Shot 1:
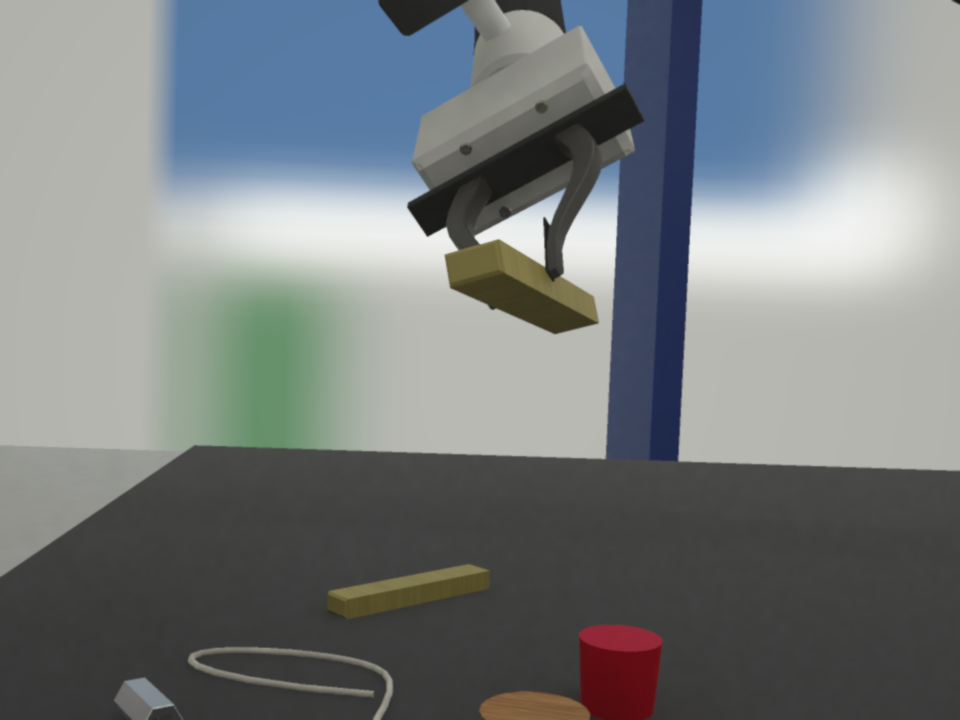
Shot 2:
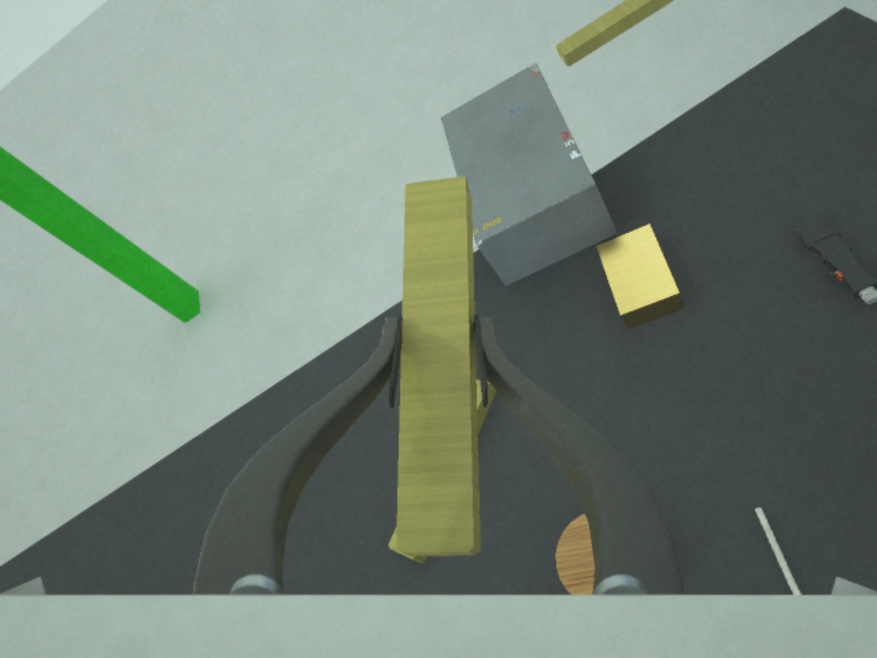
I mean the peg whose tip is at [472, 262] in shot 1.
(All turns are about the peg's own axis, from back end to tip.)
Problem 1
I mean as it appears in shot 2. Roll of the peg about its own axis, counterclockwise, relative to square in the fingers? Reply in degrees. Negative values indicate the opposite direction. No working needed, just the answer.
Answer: 12

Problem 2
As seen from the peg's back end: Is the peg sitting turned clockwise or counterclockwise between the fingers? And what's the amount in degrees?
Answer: Counterclockwise, 12°
